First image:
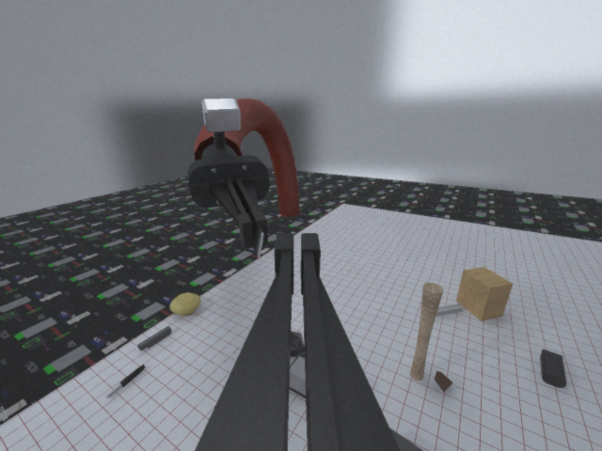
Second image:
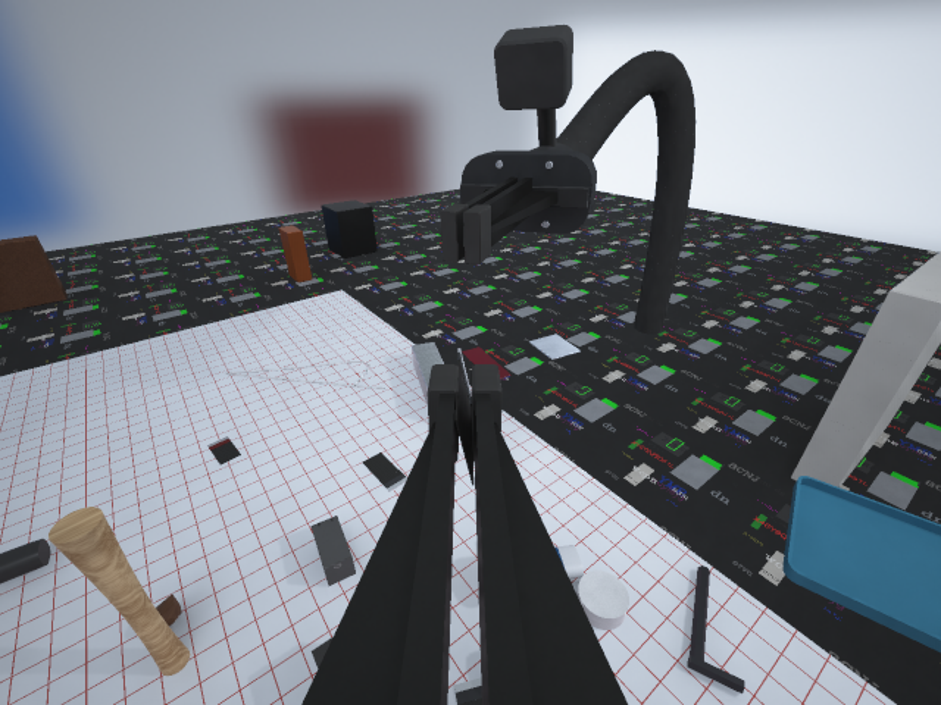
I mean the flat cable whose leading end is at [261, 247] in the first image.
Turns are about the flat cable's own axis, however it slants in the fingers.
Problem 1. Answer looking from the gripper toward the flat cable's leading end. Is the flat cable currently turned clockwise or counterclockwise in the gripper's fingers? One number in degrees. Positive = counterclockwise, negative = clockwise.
12
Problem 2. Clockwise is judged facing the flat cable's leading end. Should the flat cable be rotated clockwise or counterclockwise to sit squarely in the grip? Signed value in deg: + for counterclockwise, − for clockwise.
12
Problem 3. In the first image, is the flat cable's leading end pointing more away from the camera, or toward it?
toward
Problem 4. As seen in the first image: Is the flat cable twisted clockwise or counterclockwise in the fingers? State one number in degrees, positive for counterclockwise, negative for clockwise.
-12
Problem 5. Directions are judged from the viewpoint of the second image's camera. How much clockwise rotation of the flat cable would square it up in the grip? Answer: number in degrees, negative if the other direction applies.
12
